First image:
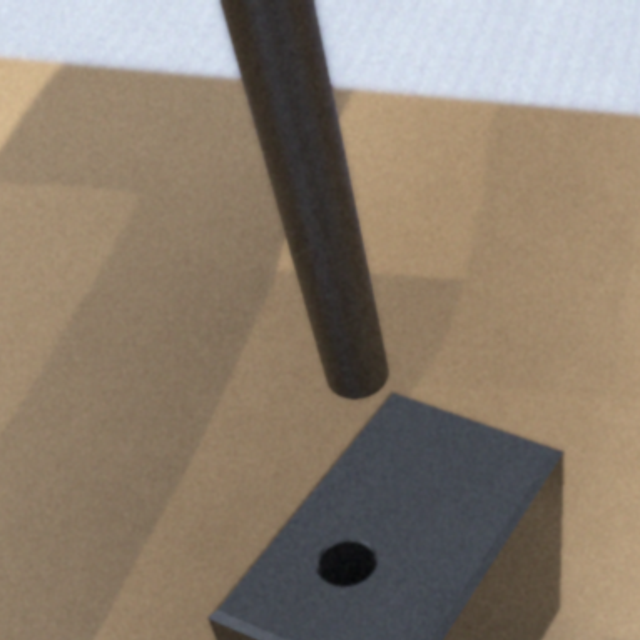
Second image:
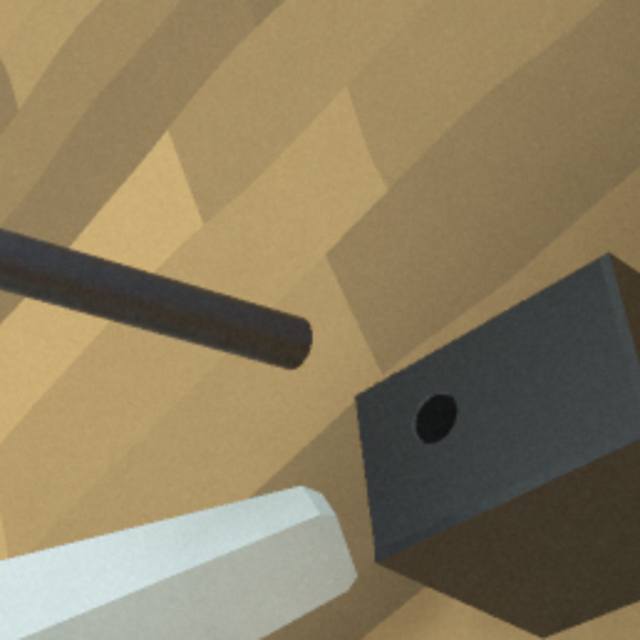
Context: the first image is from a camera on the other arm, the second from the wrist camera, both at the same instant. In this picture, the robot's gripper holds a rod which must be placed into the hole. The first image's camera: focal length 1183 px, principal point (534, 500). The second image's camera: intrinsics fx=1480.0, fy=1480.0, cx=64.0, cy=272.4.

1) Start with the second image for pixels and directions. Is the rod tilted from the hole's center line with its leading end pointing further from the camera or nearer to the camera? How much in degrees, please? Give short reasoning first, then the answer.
If it were straight, the rod would be seen about 52° from end-on
It's seen about 56° from end-on
Its rear end leans 56 - 52 = 4° further from the camera, so its leading end points nearer to the camera
=> nearer, 4°
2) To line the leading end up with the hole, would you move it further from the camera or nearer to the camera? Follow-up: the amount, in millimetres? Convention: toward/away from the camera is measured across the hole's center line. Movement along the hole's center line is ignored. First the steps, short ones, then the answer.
The second image: leading end at (297, 344), hole at (434, 417)
The first image: leading end at (357, 375), hole at (346, 562)
Let g be the gap along the axis, d the offset away from the second image's camera, and s the offset downward in the second image
s ≈ 0.0 mm
In the second image it looks 16.5 mm out along the axis: 0.72 g + 0.7 d = 16.5
In the first image it looks 4.4 mm across the axis (right is positive): -1.0 d + 0.04 s = 4.4
Solving: g = 27.2 mm, d = -4.4 mm
=> further, 4.4 mm
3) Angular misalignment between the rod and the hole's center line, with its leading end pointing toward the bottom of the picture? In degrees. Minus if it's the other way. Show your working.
Leading end at (297, 344)
30 mm back along its center line: (58, 275)
If it were straight, that would be at (87, 231)
The difference has a component of 53.5 px toward the bottom of the picture
At about 9.92 px/mm, that's 53.5 / 9.92 = 5.4 mm
Its rear end leans asin(5.4 / 30) = 10° that way, so its leading end points toward the top of the picture
=> -10
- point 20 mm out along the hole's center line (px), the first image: (321, 437)
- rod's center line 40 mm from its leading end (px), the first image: (270, 13)
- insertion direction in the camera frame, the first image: [0.00, 0.65, 0.76]
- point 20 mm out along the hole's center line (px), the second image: (320, 356)
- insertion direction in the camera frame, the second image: [0.78, 0.40, 0.49]
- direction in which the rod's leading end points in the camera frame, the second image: [0.87, 0.25, 0.41]
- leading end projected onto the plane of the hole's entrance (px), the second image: (457, 430)
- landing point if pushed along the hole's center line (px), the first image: (385, 553)
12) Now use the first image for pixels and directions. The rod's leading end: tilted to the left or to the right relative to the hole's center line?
right
